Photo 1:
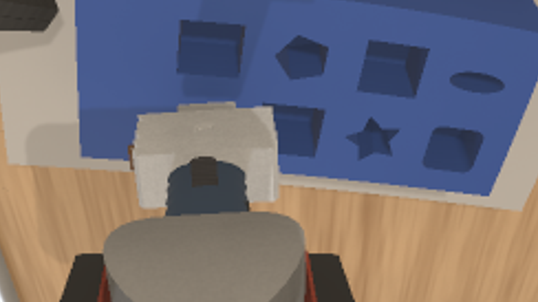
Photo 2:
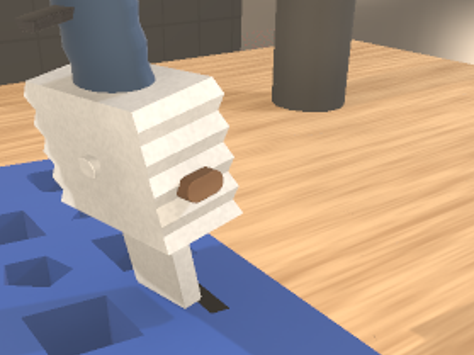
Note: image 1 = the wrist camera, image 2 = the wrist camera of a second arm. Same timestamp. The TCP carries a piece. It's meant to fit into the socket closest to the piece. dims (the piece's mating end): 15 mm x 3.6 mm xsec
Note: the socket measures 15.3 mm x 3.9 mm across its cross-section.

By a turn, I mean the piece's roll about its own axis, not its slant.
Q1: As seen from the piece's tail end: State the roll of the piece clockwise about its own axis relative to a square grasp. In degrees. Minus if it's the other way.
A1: -3.8
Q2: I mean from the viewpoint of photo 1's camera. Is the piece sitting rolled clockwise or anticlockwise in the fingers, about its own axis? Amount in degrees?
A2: 3.8° anticlockwise
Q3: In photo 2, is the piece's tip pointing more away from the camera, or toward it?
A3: away
